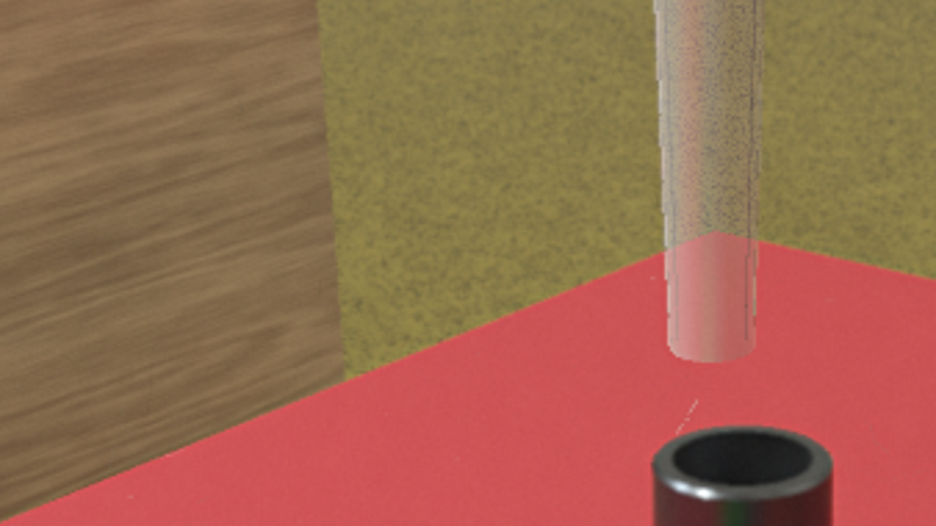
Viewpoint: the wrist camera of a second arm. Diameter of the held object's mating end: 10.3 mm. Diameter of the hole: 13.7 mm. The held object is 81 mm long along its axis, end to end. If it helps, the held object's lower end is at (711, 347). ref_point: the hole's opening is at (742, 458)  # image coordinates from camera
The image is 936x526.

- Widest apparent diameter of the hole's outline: 143 px
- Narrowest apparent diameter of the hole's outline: 56 px
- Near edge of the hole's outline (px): (742, 487)
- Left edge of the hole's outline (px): (671, 458)
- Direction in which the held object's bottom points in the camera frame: [0.01, 0.92, 0.39]
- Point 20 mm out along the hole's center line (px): (742, 259)
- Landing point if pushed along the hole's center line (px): (712, 434)
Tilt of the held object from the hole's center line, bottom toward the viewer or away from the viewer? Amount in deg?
0 degrees
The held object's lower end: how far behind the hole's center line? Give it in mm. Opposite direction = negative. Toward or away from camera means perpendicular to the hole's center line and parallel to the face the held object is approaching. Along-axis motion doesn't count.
5.8
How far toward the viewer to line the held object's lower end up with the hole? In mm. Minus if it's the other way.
5.8
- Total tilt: 0 degrees
